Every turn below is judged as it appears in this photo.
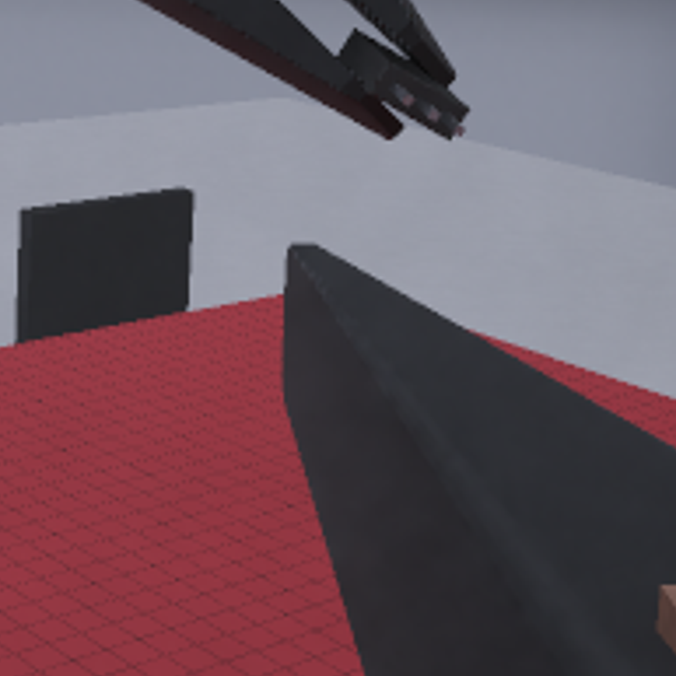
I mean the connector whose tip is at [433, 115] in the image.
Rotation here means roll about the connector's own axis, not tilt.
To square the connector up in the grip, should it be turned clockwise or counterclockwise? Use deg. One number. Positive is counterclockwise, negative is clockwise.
-14
